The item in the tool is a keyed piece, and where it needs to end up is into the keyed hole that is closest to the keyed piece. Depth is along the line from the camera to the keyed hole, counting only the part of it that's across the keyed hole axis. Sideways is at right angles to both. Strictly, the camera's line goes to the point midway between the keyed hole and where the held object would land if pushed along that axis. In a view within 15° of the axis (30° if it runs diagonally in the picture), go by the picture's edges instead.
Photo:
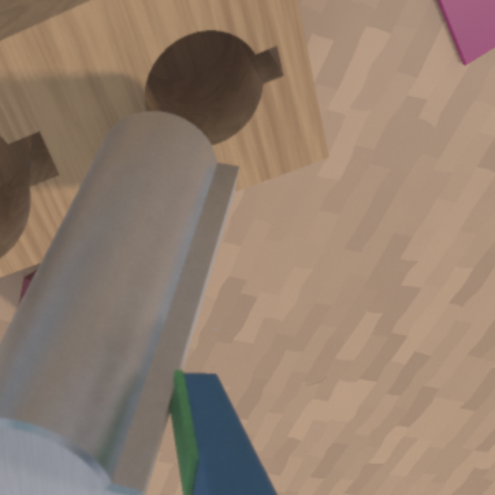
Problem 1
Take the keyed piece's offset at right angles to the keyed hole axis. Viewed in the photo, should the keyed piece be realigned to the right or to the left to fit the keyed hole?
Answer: Right
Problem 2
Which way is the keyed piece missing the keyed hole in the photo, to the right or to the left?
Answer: It's missing it to the left.
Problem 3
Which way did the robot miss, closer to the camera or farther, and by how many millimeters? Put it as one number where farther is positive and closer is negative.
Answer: +6.9 mm
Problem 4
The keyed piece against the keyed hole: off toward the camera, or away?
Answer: away
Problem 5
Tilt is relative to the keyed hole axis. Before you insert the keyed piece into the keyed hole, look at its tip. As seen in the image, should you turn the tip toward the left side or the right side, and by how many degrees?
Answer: The left side, 20 degrees
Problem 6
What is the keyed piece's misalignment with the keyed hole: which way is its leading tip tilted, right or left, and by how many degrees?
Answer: Right, 20 degrees
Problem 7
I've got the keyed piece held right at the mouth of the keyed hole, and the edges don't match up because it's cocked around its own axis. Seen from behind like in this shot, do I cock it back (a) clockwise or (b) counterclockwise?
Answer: b
